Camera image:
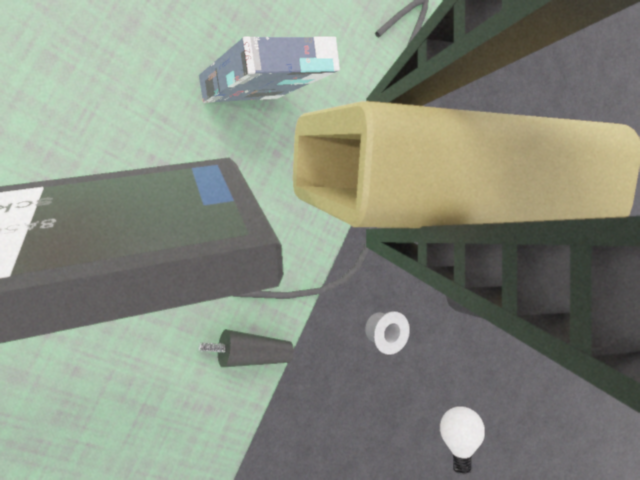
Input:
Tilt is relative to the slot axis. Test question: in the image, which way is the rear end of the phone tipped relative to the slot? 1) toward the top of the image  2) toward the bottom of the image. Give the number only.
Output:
2
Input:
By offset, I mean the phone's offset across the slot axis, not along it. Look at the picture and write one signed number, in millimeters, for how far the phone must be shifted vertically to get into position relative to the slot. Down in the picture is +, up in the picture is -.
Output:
-10.5 mm
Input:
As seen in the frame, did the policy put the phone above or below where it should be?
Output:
Below
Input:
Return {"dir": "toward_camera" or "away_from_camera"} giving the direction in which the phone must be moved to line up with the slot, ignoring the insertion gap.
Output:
{"dir": "away_from_camera"}
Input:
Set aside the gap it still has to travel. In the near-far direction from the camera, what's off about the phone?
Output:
It's too near the camera.
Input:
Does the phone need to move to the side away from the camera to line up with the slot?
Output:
Yes
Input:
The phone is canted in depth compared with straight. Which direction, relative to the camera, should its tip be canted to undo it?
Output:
Toward the camera
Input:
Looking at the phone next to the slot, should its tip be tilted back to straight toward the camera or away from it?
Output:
Its tip should be tilted back toward the camera.
